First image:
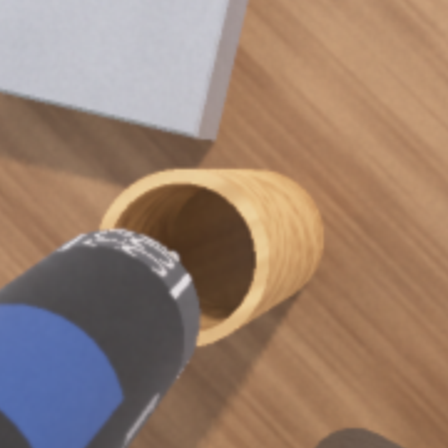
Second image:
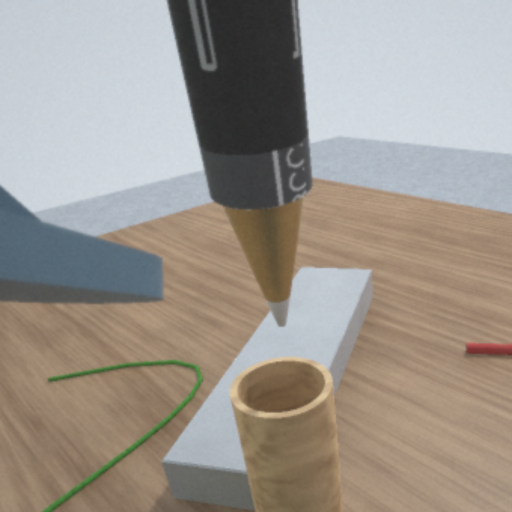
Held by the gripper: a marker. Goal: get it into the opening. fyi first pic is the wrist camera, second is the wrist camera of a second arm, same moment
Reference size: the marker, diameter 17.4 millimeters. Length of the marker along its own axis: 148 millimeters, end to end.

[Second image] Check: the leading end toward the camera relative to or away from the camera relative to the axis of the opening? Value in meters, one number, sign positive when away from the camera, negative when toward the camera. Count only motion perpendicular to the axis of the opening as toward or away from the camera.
0.0005

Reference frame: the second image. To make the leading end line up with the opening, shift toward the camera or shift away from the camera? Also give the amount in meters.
toward, 0.0005 m

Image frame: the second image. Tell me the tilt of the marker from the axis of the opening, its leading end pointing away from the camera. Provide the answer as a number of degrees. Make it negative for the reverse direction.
8

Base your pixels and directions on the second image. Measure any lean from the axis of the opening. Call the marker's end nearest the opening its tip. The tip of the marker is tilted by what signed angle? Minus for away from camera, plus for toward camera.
-8°
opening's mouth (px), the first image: (180, 258)
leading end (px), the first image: (171, 259)
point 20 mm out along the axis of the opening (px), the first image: (145, 268)
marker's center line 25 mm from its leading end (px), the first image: (123, 306)
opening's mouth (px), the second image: (281, 384)
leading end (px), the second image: (281, 324)
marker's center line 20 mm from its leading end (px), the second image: (268, 235)
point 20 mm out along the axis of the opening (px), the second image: (269, 303)
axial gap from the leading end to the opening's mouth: 0.0147 m
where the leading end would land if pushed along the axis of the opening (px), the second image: (289, 382)
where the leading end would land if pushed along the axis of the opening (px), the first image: (195, 252)

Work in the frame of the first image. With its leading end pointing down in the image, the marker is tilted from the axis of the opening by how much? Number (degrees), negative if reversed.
-8

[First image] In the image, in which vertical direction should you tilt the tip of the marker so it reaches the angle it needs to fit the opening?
Down
